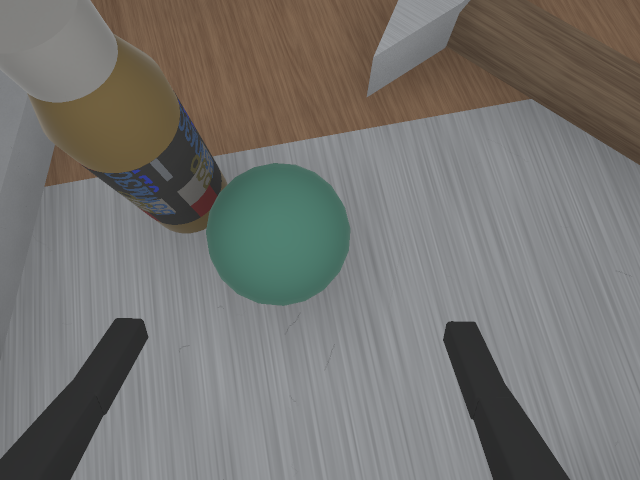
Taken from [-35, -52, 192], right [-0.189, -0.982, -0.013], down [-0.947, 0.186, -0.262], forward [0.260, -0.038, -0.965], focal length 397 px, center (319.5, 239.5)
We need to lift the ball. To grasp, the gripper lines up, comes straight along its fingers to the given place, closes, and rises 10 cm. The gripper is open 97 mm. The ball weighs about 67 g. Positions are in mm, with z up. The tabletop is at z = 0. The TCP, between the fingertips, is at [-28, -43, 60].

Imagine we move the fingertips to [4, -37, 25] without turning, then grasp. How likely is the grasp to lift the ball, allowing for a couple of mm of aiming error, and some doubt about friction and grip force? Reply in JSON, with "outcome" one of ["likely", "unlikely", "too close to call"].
{"outcome": "likely"}

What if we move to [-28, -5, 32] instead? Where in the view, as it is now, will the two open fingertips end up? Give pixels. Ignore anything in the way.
[79, 350] and [328, 353]

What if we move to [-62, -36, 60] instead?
[133, 444] and [453, 449]

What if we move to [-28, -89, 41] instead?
[290, 306] and [548, 309]

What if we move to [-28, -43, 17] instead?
[189, 332] and [415, 335]

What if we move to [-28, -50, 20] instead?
[203, 330] and [432, 332]

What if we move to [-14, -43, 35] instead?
[171, 296] and [416, 298]

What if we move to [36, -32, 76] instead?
[78, 137] and [373, 138]
